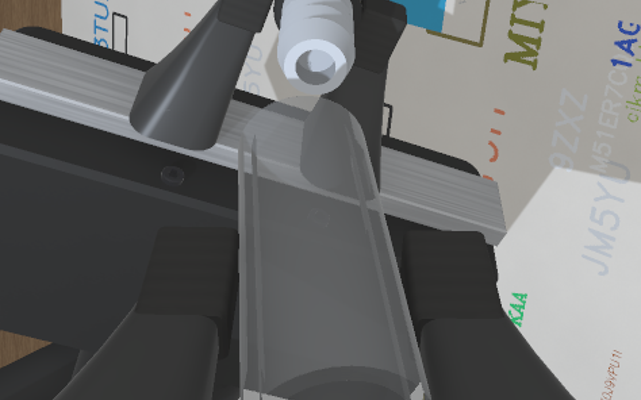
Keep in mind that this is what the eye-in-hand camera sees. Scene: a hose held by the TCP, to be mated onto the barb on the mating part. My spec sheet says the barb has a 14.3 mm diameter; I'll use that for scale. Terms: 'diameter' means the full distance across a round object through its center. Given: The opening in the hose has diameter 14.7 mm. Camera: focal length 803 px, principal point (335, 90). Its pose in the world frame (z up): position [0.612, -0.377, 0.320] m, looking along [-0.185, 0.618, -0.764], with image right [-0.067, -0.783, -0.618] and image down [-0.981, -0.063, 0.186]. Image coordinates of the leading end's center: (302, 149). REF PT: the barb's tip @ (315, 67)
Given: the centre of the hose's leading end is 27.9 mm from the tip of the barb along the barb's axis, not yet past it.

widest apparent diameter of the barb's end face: 63 px
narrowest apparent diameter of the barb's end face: 55 px
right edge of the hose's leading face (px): (364, 148)
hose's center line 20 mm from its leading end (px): (313, 240)
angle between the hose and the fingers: 6 degrees
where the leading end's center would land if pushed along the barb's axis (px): (307, 60)
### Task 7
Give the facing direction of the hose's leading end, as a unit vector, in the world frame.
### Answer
[0.34, 0.65, -0.68]
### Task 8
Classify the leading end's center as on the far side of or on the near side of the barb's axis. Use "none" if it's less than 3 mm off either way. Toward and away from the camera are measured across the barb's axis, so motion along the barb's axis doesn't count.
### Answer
none
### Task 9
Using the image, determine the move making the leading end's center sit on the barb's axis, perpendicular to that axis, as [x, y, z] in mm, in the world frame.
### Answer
[-1.5, -0.7, -1.2]
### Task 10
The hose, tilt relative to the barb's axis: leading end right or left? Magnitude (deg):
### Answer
6 degrees left
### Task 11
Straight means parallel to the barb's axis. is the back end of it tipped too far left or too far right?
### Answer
right
